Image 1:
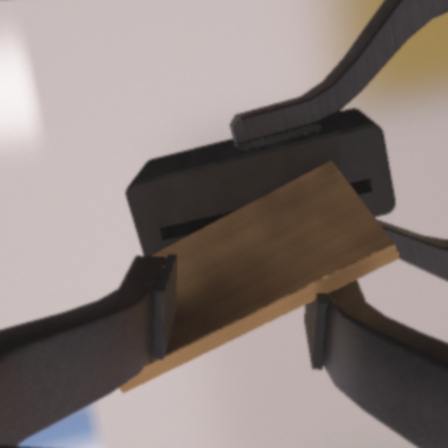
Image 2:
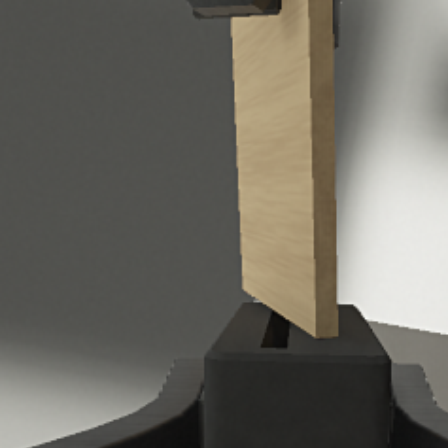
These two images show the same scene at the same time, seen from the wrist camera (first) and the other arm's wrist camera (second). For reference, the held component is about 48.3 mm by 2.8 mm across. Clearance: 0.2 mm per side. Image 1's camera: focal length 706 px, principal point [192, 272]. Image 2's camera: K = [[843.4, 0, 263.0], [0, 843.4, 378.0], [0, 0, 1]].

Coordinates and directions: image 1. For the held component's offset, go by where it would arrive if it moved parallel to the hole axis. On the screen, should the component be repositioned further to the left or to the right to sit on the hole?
It should be repositioned further to the right.
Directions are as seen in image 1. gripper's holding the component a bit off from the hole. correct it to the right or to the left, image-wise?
to the right
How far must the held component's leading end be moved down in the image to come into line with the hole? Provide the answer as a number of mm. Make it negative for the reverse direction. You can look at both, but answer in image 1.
-1
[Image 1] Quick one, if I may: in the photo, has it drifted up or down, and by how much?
Down, 1 mm
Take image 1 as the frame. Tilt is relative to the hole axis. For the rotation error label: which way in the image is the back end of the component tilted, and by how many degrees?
Right, 3.7°
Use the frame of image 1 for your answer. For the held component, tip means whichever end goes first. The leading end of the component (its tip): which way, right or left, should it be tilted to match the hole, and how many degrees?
Right, 3.7°
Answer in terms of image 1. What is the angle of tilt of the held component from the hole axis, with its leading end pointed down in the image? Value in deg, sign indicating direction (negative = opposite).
-2.2
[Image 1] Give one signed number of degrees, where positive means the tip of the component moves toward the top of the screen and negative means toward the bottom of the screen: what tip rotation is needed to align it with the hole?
-2.2
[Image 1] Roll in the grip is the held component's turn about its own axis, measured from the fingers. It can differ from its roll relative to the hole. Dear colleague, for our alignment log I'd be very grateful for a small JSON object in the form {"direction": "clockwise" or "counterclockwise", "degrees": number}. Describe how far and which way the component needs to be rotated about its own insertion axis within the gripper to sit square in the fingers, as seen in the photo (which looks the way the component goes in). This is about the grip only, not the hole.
{"direction": "clockwise", "degrees": 30.7}
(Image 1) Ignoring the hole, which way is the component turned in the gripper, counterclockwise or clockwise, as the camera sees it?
It's turned counterclockwise in the gripper.
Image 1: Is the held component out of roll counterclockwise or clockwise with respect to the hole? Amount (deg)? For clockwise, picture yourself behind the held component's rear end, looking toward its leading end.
14.4° counterclockwise
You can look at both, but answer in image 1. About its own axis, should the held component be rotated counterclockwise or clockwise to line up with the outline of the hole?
Clockwise
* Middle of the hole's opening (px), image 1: [263, 210]
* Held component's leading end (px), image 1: [236, 216]
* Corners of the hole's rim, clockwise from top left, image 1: [159, 228], [370, 178], [373, 191], [162, 240]
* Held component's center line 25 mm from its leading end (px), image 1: [242, 255]
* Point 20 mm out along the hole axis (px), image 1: [265, 235]
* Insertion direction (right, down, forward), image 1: [0.08, -0.33, 0.94]
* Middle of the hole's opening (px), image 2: [279, 322]
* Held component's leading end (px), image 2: [282, 309]
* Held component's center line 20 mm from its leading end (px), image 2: [277, 171]
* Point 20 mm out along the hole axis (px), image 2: [282, 177]
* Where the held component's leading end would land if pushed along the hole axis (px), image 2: [281, 317]
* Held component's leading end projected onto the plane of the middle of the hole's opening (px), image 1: [236, 215]
